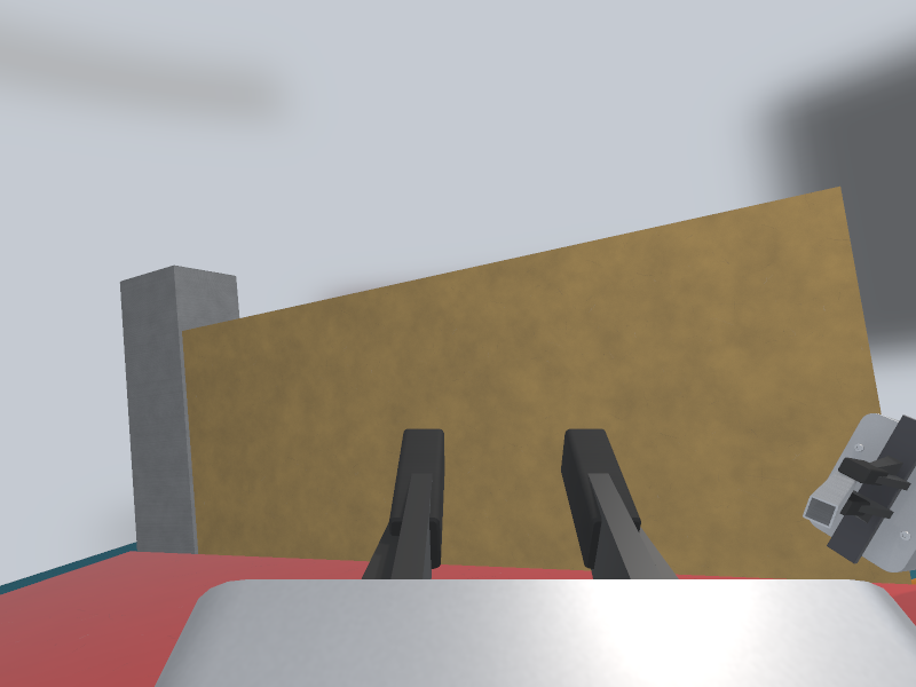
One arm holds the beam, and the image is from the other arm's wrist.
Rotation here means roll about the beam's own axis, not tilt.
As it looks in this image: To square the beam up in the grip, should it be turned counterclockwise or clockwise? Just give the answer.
clockwise

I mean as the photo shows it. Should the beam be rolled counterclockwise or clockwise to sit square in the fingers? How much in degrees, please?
clockwise, 7 deg

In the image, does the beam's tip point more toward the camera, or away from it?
toward

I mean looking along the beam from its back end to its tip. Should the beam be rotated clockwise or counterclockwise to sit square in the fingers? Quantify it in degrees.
counterclockwise, 7 deg
